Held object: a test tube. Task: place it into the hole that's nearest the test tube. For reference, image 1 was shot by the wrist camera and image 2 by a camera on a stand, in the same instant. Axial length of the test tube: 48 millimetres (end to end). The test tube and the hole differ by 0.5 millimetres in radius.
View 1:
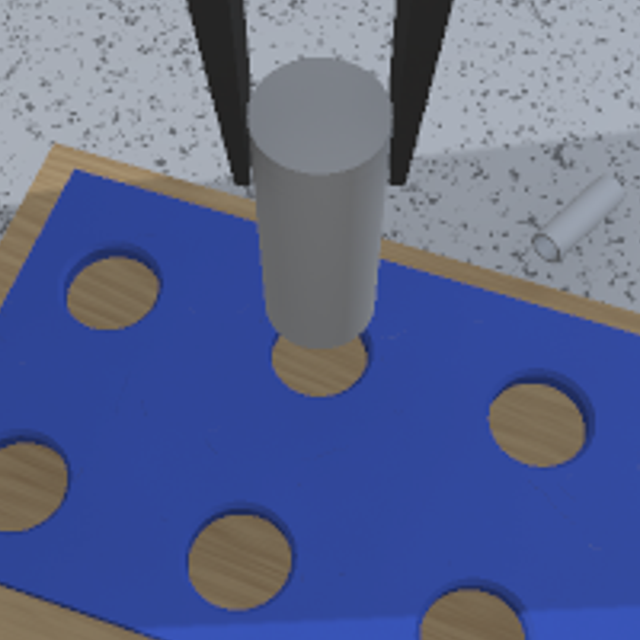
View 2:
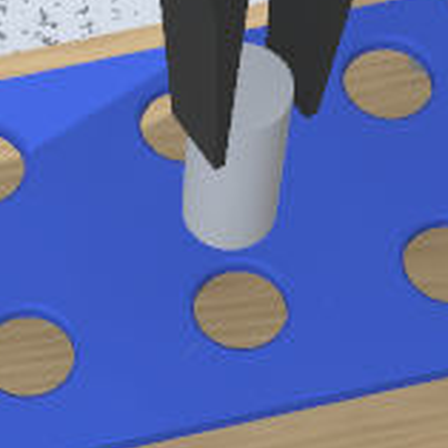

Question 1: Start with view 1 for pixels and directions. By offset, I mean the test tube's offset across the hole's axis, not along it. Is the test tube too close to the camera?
Yes.
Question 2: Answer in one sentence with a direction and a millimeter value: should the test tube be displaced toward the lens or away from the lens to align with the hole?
It should be displaced 7.3 mm away from the lens.
